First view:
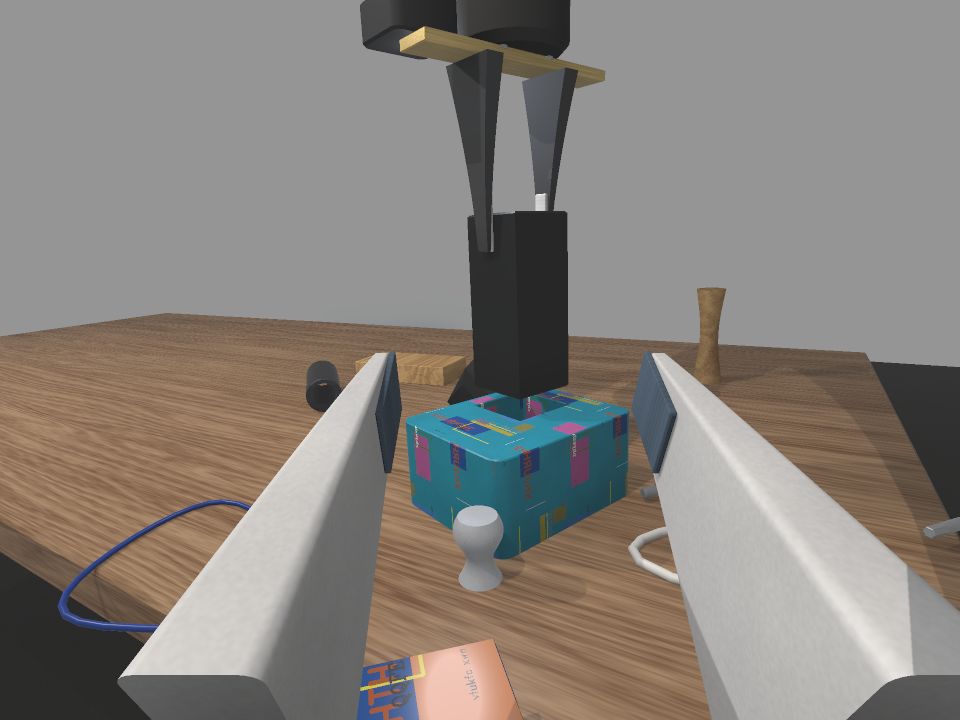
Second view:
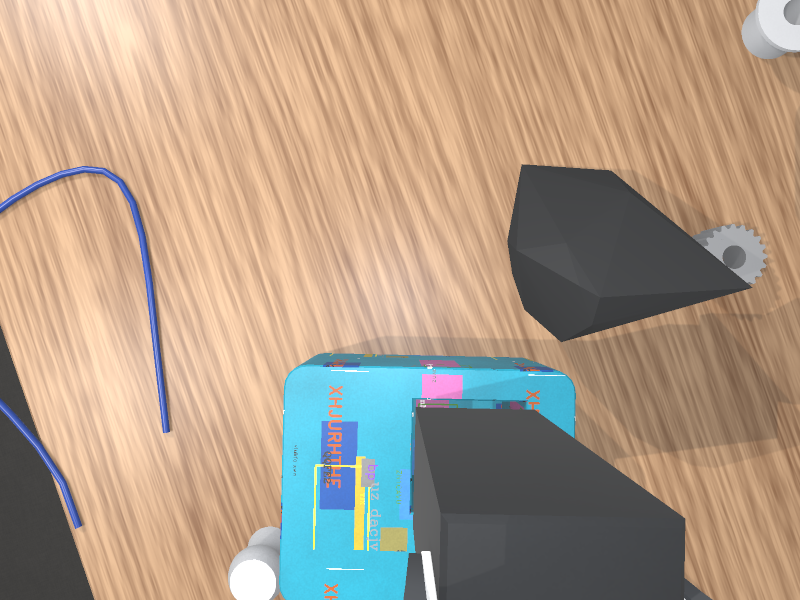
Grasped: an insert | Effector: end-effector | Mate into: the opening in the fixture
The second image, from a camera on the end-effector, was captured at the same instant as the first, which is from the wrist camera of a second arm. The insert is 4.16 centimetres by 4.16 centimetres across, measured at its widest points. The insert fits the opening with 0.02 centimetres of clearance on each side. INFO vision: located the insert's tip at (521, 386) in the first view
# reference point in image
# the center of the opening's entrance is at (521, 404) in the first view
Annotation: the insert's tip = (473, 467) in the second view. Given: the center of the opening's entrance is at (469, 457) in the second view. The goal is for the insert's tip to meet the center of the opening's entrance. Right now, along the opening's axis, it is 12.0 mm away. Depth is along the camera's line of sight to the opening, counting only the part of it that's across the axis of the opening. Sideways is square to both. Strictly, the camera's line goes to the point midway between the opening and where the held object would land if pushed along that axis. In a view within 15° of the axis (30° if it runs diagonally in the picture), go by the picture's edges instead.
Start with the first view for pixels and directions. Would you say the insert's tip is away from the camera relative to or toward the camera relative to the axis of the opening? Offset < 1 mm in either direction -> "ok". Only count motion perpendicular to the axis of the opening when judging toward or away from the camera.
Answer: ok
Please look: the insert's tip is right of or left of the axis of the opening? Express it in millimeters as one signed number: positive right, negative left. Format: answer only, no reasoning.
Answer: 0.2
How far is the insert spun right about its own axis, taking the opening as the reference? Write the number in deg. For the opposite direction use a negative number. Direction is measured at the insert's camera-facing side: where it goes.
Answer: 0
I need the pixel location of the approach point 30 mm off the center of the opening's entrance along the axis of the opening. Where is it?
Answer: (520, 358)
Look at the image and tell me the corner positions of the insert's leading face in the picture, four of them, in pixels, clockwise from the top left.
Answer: (477, 387), (522, 375), (565, 386), (519, 399)
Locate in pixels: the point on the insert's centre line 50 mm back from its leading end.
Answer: (519, 307)
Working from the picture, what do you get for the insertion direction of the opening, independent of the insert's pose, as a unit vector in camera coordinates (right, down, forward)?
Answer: [0.04, 0.98, 0.22]
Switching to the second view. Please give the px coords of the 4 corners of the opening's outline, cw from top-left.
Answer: (413, 399), (526, 402), (524, 515), (411, 513)
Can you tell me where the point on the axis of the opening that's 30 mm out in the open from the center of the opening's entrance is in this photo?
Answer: (481, 482)
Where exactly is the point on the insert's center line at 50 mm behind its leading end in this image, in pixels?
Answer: (500, 520)
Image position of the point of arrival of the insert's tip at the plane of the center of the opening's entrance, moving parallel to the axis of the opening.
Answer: (469, 458)
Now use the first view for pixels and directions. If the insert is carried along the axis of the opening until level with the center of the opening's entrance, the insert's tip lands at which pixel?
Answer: (521, 404)
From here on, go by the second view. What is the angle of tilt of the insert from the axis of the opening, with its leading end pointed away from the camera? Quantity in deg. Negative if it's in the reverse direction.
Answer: 0
